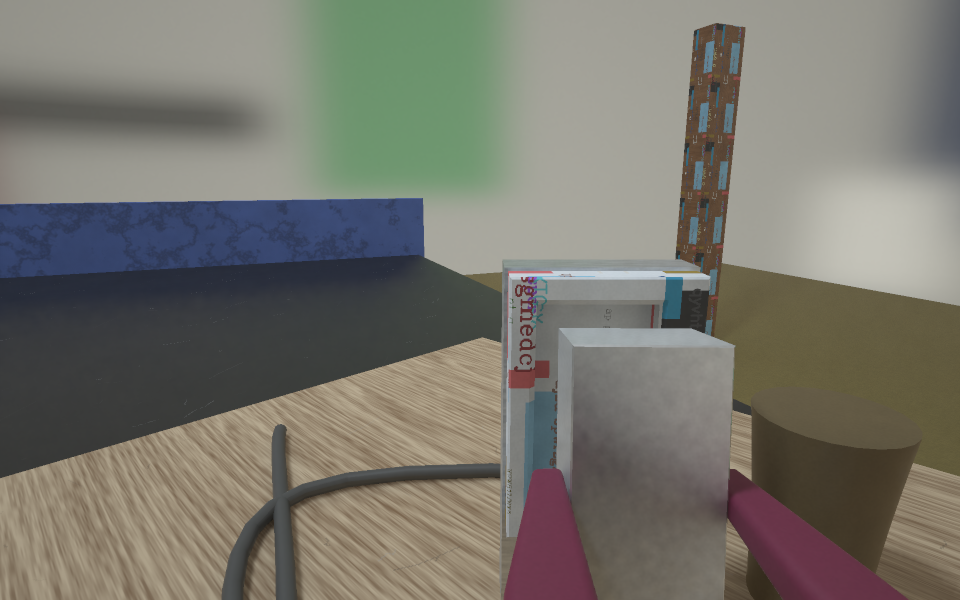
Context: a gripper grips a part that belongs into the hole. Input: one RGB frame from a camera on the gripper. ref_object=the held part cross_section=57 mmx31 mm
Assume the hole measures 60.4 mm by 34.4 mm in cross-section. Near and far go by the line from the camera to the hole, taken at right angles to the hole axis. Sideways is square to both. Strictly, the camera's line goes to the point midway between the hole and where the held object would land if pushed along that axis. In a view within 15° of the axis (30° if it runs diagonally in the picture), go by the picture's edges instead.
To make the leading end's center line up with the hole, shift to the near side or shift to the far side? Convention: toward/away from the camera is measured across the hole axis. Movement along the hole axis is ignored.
Far side
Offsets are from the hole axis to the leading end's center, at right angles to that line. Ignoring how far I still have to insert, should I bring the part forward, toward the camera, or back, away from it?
I should bring it back.
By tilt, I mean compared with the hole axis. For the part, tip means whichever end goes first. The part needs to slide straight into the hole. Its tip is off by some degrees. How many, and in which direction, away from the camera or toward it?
8 degrees, away from the camera.
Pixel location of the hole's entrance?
(594, 407)
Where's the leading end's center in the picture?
(621, 445)
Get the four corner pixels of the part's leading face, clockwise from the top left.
(558, 327), (691, 328), (682, 560), (554, 557)
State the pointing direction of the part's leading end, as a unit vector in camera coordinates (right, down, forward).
[0.03, -0.09, 1.00]
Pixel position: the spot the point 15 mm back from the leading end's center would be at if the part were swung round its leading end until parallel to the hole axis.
(639, 480)
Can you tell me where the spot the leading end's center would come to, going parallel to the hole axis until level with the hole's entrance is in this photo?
(597, 401)
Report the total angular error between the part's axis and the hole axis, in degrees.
8
